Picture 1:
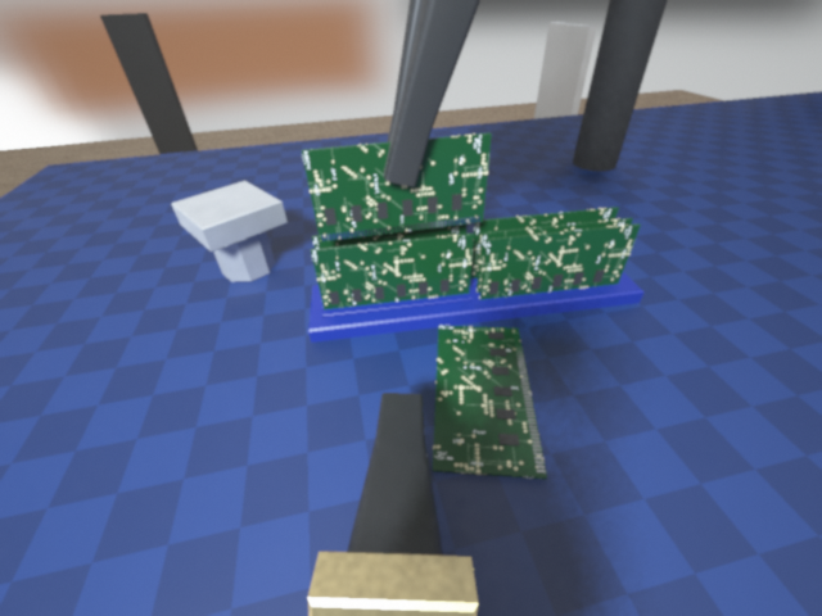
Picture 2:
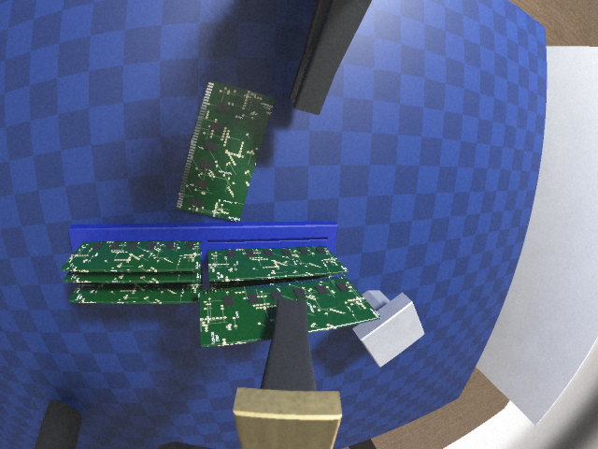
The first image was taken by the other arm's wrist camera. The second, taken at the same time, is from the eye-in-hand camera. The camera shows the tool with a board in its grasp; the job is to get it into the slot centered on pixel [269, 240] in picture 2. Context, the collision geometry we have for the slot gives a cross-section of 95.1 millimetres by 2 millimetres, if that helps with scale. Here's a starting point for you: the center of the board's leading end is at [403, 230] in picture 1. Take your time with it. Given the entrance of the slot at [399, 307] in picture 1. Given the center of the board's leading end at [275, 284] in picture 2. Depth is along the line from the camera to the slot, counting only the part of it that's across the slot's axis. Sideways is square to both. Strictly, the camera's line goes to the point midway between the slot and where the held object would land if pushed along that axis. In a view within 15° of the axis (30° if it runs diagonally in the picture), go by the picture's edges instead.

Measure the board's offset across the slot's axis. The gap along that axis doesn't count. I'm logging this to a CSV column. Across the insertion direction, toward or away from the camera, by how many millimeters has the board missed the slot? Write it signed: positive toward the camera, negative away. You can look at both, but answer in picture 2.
-6.0

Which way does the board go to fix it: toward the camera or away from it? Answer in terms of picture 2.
Toward the camera, 6.0 mm.

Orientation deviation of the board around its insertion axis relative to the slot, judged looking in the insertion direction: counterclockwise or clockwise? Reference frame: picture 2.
counterclockwise

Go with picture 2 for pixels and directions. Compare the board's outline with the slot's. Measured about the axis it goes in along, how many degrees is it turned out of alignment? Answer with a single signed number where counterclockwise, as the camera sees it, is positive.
+3 degrees

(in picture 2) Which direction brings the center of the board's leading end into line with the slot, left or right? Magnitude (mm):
Right, 9.8 mm

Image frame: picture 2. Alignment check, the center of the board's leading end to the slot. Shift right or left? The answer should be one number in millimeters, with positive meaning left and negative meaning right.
-9.8
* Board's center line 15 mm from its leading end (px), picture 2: [281, 297]
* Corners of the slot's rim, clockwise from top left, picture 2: [210, 240], [325, 237], [324, 239], [210, 242]
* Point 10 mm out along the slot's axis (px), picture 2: [272, 245]
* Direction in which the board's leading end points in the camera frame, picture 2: [-0.29, -0.33, 0.90]
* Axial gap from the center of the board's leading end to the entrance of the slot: 48.6 mm
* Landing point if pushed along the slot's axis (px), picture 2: [261, 252]
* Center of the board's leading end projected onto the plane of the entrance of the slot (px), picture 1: [406, 297]
